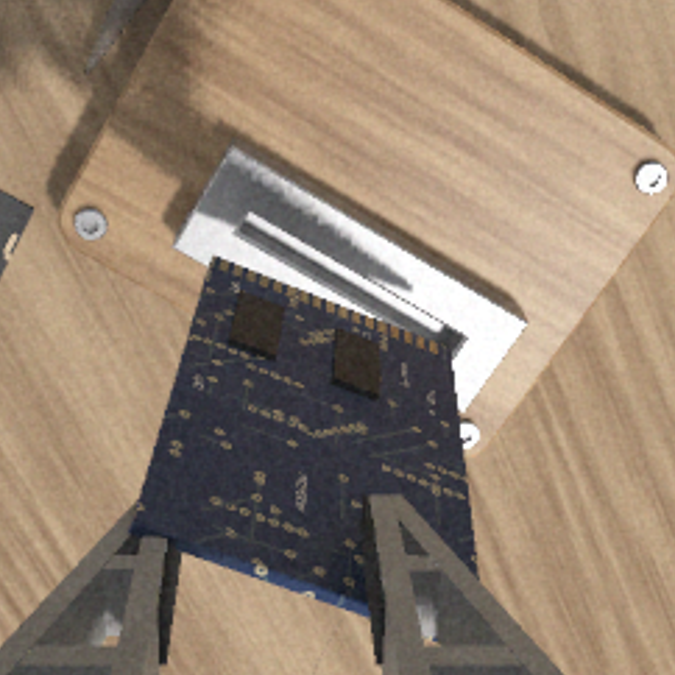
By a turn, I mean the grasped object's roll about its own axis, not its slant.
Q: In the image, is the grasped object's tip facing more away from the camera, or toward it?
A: Away

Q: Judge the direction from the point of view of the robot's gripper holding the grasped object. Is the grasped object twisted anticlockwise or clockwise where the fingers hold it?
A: Clockwise
